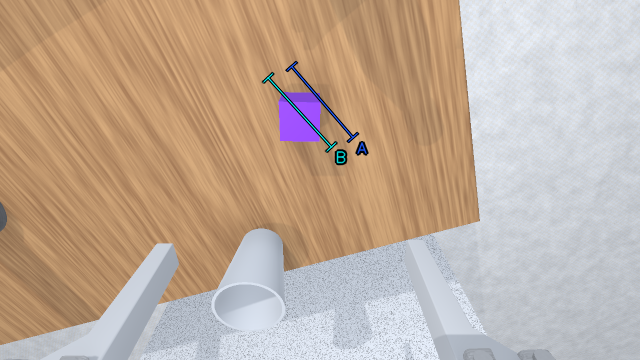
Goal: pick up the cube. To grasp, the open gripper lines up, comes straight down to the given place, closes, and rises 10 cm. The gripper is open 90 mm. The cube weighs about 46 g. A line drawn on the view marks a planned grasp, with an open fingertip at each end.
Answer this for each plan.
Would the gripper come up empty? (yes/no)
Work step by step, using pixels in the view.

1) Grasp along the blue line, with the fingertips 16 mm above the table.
Open fingertips: (291, 66) and (352, 137)
Way in: clear.
The fingers overlap it by 21 mm from their tips.
They meet a corner or a slope.
That's too steep for friction to hold.
Answer: yes
